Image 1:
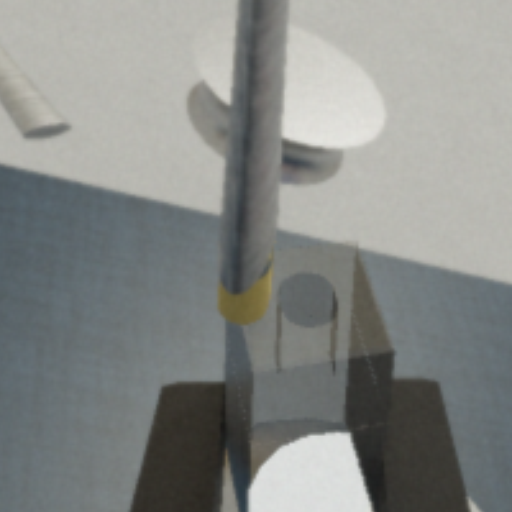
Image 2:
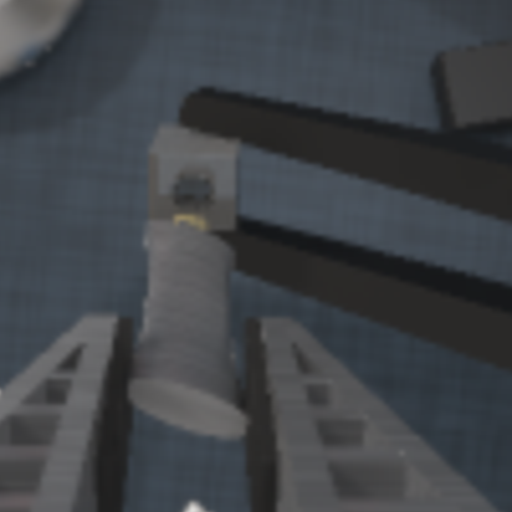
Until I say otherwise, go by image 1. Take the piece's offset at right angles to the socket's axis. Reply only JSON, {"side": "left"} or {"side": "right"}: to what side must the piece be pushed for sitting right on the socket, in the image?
{"side": "right"}
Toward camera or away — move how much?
1 mm away from the camera.
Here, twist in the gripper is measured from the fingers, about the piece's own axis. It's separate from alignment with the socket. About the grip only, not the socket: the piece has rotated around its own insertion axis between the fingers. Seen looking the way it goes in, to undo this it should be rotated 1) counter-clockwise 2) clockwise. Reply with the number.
1
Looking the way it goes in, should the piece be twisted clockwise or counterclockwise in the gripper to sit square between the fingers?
It should be twisted counterclockwise in the gripper.
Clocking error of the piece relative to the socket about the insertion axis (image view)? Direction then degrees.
CW 19 deg
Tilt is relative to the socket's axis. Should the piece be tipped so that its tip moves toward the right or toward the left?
Its tip should move toward the right.
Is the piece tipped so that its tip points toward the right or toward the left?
Its tip points toward the left.
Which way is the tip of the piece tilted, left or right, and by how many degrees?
Left, 2 degrees
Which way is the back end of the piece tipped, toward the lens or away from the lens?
Toward the lens
